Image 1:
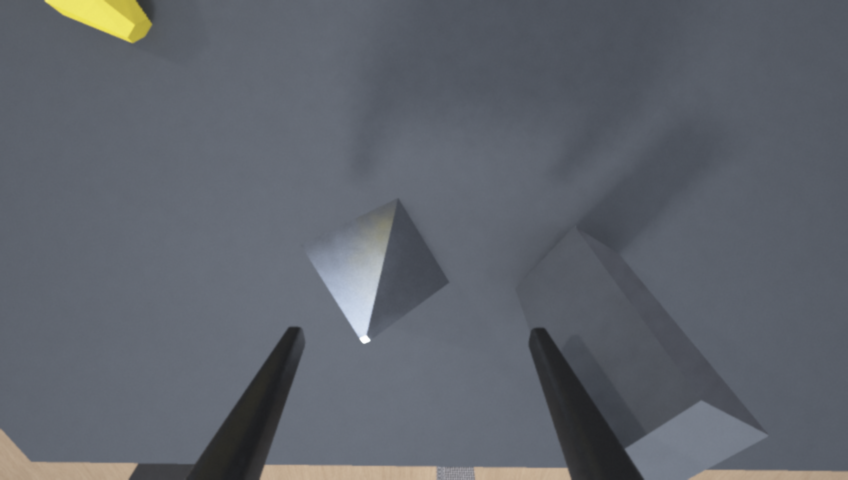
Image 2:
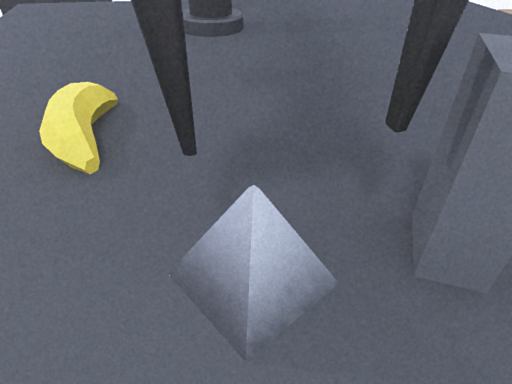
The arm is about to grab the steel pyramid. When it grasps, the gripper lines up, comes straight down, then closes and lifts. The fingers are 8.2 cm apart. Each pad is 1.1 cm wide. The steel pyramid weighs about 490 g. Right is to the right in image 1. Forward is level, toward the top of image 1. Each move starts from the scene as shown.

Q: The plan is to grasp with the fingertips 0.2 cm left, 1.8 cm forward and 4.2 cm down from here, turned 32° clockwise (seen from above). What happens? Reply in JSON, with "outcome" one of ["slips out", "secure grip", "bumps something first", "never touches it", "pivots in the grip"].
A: {"outcome": "never touches it"}

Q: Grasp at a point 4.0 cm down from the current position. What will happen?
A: It slips out as the fingers close.
